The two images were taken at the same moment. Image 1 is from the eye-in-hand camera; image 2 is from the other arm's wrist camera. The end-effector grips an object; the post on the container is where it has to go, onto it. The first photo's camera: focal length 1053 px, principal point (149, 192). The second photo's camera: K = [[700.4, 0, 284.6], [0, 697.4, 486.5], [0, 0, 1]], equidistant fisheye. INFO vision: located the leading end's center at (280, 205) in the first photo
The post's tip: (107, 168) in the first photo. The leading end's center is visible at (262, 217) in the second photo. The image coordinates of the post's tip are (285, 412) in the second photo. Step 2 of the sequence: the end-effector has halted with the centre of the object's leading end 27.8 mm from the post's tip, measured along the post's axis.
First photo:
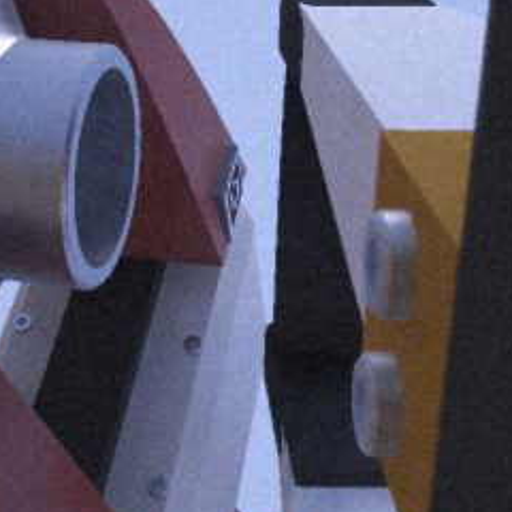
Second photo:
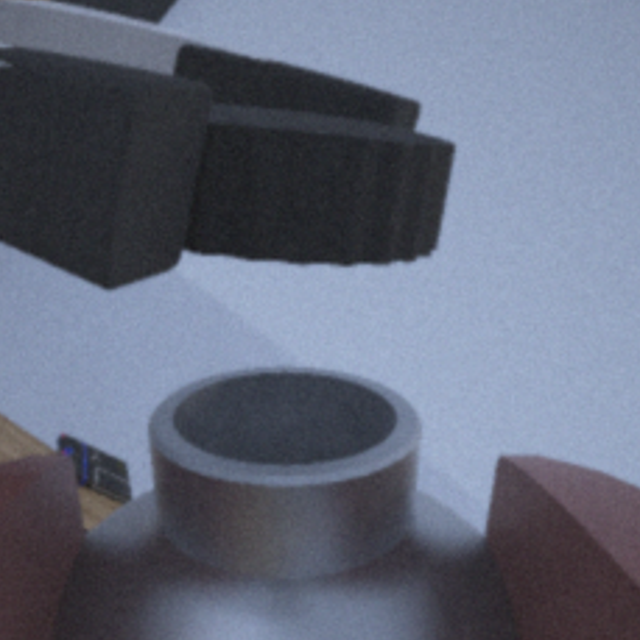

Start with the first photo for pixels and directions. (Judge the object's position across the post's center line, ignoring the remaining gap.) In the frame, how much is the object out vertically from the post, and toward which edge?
3.2 mm, toward the bottom edge
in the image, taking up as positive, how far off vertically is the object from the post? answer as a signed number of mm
-3.2 mm
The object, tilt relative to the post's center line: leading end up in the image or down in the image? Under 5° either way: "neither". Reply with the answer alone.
neither
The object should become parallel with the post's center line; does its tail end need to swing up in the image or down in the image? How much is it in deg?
3° down
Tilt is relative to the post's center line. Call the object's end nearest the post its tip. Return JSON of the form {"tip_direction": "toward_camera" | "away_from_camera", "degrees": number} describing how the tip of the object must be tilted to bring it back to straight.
{"tip_direction": "away_from_camera", "degrees": 6}
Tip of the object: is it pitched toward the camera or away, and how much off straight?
Toward, 6°
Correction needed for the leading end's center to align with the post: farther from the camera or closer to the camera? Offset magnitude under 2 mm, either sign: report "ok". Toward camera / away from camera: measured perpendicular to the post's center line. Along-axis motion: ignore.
ok
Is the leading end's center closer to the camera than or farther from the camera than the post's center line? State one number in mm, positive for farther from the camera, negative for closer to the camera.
-0.6
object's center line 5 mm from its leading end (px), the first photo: (313, 207)
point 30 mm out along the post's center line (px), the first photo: (297, 186)
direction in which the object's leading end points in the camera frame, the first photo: [-0.99, -0.05, 0.14]
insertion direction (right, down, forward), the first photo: [-0.96, -0.10, 0.25]
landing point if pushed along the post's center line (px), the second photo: (264, 416)
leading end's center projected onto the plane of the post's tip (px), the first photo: (104, 188)
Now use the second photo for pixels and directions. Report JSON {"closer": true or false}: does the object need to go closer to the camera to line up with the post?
{"closer": false}
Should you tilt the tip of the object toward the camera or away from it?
toward
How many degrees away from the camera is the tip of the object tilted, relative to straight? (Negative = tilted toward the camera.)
3°
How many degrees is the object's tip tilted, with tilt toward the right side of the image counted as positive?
-6°
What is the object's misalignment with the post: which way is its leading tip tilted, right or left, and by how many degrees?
Left, 6 degrees
